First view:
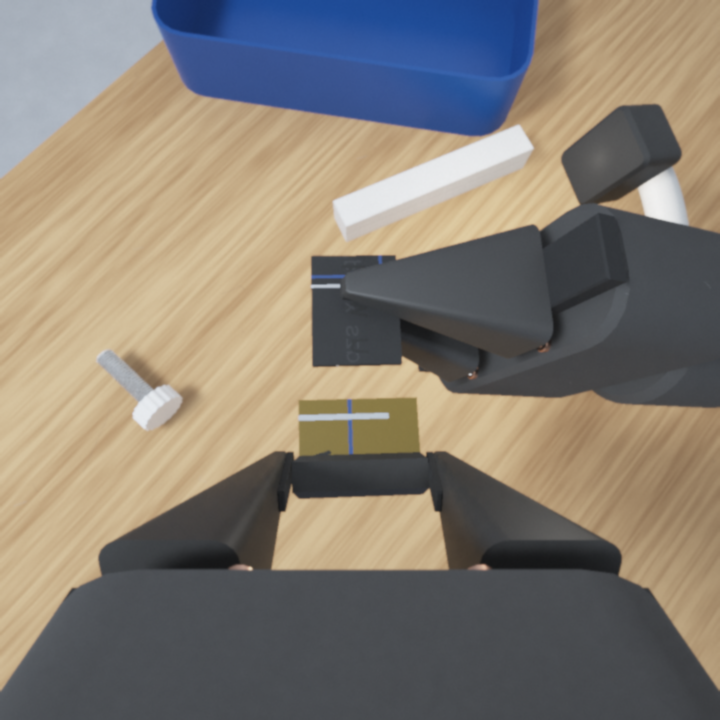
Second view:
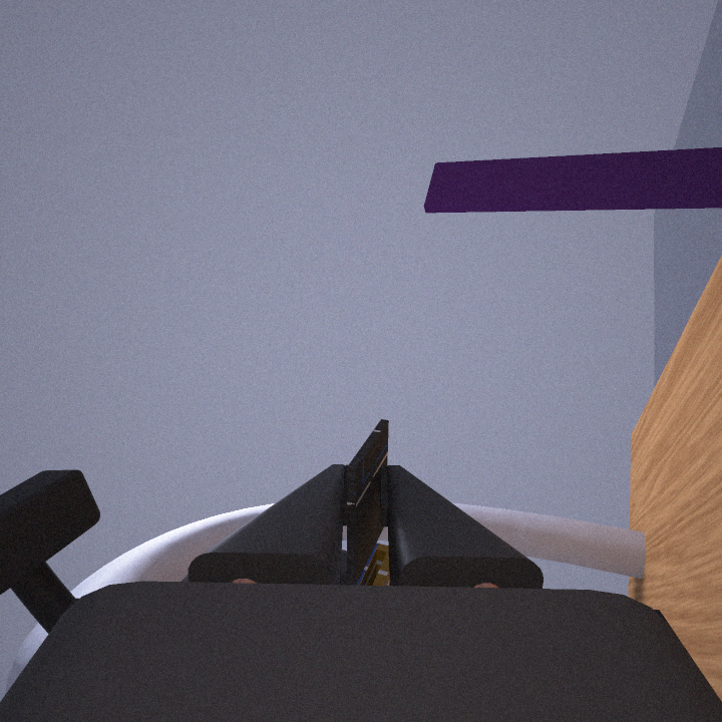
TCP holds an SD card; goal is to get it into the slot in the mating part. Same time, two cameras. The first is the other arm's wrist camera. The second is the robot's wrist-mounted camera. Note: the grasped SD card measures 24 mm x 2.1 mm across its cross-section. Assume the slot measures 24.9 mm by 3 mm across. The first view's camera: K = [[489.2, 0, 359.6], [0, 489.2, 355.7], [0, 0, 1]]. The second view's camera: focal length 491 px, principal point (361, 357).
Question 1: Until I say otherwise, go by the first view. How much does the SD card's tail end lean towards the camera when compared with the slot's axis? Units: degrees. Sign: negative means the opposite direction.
0
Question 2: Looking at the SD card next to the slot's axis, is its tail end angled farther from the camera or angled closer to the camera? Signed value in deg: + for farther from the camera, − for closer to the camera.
0
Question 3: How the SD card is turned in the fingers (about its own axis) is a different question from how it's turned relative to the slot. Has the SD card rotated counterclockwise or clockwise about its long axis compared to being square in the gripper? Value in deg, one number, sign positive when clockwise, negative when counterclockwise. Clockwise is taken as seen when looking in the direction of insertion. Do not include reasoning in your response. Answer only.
+19
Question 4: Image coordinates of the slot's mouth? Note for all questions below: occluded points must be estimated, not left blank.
(357, 401)
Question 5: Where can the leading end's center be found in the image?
(357, 365)
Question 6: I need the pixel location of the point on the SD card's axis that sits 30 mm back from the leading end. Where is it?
(353, 263)
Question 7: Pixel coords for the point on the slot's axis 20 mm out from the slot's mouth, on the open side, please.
(355, 329)
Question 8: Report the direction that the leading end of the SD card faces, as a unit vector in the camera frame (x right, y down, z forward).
[0.04, 0.96, -0.26]
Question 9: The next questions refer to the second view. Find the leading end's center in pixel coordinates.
(367, 552)
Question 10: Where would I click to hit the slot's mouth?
(367, 582)
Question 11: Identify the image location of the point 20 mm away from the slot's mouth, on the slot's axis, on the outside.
(368, 518)
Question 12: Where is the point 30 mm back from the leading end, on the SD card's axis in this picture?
(369, 448)
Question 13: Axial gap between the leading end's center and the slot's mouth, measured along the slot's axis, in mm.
9.7 mm
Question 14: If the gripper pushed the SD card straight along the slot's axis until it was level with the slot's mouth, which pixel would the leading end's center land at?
(367, 582)
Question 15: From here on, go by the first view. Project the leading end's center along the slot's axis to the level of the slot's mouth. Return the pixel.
(358, 401)
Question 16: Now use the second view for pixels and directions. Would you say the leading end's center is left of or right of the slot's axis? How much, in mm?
Left, 0.1 mm
